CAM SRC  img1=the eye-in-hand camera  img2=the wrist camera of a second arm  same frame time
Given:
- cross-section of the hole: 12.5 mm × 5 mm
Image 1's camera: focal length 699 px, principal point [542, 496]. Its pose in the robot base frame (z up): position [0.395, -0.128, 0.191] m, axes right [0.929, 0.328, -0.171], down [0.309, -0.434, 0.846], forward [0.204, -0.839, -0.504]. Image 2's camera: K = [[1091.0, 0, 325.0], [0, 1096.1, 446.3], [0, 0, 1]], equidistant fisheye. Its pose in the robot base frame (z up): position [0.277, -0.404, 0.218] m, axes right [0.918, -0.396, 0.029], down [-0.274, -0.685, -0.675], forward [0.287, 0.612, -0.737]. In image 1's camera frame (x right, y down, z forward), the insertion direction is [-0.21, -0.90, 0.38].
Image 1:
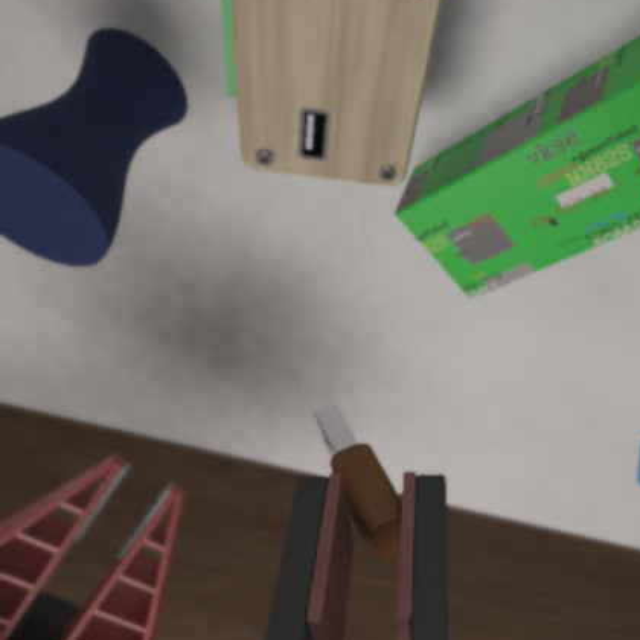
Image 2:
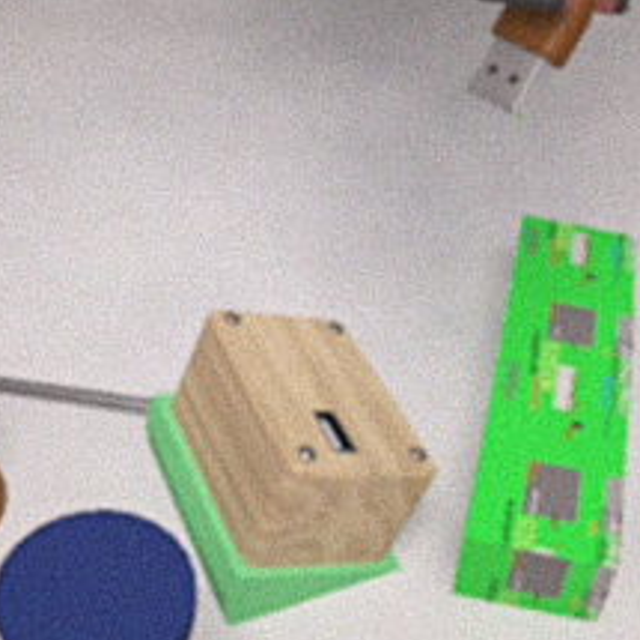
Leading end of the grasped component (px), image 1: [331, 427]
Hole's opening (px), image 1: [314, 135]
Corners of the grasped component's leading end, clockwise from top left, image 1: [313, 412], [336, 403], [347, 441], [326, 449]
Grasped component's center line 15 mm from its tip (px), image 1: [361, 482]
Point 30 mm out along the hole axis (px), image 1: [325, 227]
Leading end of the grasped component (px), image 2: [493, 104]
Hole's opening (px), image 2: [334, 431]
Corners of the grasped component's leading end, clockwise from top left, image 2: [464, 88], [511, 111], [522, 120], [476, 96]
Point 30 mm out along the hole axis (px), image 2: [391, 326]
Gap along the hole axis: 83.3 mm
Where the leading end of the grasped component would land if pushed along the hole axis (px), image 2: [321, 431]
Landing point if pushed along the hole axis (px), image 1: [298, 133]
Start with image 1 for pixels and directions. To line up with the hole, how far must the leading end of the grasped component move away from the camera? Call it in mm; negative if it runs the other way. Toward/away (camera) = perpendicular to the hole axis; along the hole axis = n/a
+0.5
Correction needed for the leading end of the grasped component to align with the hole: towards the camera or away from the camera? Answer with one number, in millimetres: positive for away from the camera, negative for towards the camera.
+0.5
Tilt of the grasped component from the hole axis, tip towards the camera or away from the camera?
Away
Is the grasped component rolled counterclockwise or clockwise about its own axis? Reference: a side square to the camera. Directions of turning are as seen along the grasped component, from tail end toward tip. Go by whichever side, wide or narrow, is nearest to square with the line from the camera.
Clockwise
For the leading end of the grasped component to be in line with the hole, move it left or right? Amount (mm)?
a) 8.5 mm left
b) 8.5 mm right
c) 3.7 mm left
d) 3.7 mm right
d
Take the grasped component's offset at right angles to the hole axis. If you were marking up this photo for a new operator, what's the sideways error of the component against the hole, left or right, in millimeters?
Left, 3.7 mm
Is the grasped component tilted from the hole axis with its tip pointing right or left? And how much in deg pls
17° left
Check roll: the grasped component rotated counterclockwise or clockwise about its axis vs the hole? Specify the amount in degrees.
13° counterclockwise
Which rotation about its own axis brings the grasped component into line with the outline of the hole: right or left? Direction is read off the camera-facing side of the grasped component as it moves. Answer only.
Right
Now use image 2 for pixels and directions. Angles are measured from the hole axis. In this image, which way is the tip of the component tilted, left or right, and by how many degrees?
Left, 3 degrees
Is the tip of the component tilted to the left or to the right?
The tip is tilted to the left.
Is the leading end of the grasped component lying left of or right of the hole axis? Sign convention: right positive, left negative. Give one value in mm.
-2.7
